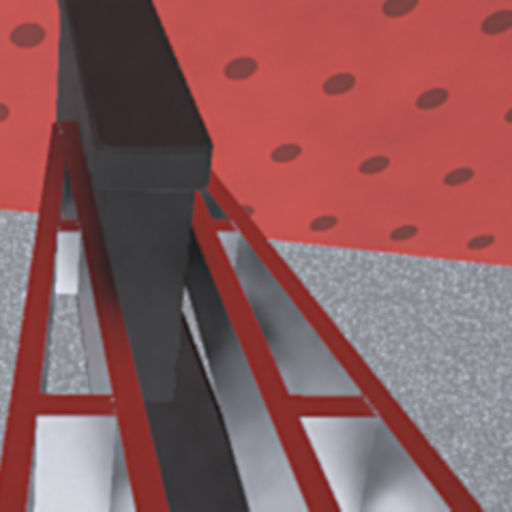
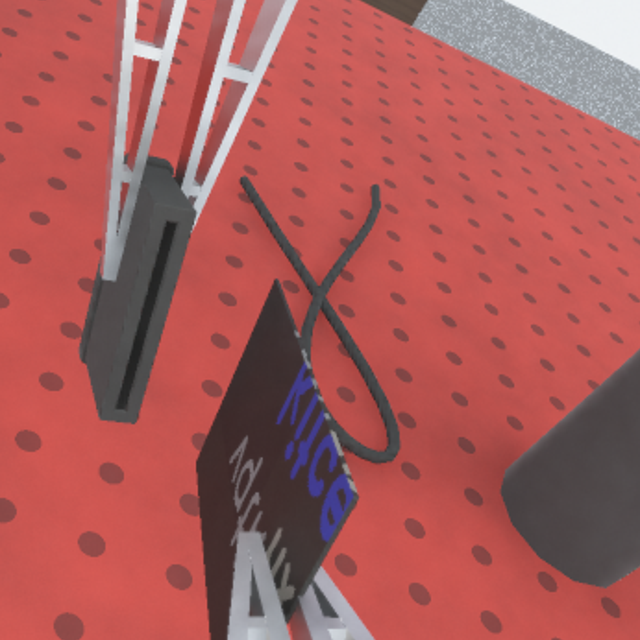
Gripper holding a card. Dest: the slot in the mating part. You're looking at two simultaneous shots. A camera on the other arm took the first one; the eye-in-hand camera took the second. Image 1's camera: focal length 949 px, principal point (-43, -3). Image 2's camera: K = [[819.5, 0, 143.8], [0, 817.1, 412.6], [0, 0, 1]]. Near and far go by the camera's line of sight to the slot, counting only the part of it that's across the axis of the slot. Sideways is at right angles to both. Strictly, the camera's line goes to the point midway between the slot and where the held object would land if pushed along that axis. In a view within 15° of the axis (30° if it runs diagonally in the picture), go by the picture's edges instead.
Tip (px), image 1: (201, 363)
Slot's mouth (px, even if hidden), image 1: (102, 250)
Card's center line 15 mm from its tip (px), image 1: (179, 424)
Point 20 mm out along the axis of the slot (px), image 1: (96, 342)
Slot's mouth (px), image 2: (144, 322)
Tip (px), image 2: (234, 376)
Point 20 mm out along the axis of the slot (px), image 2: (159, 358)
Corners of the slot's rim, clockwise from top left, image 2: (166, 222), (177, 224), (125, 411), (115, 410)
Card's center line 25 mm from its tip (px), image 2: (244, 428)
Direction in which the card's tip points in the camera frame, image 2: [0.01, -0.50, 0.86]
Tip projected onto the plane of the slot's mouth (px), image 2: (210, 331)
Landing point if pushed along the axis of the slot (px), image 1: (215, 252)
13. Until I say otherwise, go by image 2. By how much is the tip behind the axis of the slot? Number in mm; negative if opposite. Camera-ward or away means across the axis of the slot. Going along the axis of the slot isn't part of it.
11.0
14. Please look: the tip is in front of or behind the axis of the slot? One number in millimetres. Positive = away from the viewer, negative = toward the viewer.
11.0
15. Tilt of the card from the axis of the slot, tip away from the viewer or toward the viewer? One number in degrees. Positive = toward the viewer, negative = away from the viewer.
-6.7
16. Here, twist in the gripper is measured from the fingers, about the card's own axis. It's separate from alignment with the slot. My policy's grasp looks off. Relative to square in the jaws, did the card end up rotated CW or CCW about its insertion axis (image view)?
CW
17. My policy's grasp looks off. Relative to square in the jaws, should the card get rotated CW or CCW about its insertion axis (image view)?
CCW
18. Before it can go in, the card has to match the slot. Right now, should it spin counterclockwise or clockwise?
counterclockwise
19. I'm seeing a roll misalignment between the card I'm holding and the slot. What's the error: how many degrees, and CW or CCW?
4.0° CW
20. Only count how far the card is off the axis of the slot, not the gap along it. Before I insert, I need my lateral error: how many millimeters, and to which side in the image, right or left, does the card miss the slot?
15.1 mm, right
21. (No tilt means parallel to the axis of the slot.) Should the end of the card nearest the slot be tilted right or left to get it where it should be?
left
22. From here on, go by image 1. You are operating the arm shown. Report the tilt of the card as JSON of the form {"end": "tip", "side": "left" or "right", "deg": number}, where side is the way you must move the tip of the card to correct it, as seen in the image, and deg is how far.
{"end": "tip", "side": "left", "deg": 10.4}
